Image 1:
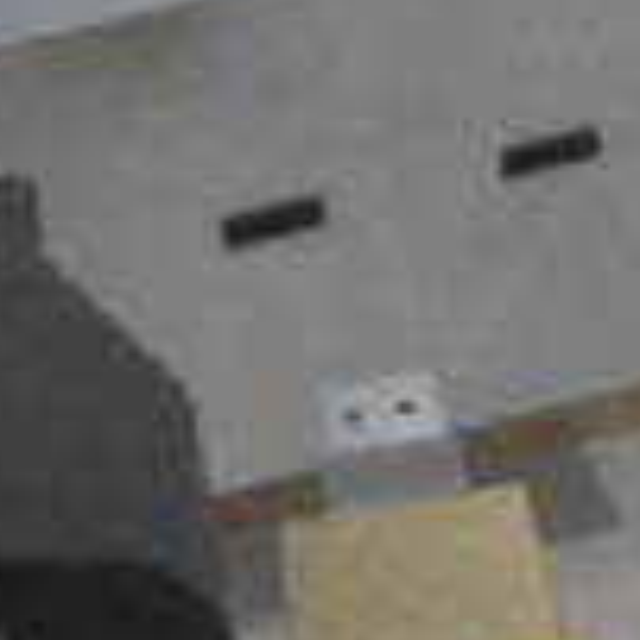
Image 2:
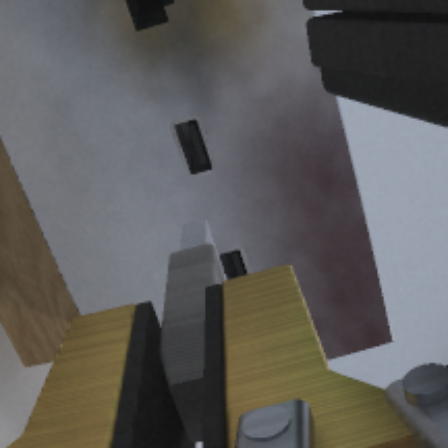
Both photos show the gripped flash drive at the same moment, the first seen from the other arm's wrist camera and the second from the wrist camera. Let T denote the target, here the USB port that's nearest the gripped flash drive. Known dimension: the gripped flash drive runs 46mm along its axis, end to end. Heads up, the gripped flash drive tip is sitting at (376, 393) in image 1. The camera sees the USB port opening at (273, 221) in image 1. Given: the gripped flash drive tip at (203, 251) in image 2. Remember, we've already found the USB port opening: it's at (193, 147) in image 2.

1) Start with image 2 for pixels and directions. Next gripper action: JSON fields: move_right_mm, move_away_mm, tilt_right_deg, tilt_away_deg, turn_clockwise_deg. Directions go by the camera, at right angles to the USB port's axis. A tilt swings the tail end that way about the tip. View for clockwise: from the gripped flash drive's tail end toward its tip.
{"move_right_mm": -0.7, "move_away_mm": -3.5, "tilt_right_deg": 2, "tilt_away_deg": 7, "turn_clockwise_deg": 0}
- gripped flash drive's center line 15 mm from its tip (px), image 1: (394, 490)
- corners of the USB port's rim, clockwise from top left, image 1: (219, 218), (322, 192), (327, 225), (225, 251)
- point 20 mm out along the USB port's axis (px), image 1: (311, 320)
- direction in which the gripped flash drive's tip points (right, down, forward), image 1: [-0.07, -0.51, 0.86]
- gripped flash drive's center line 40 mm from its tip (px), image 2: (200, 382)
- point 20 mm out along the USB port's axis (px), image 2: (196, 193)
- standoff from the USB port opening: 35 mm
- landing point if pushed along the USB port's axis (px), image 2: (197, 161)
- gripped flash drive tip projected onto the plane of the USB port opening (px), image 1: (303, 215)
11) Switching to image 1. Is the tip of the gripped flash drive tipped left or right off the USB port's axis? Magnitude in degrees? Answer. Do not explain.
right, 8°
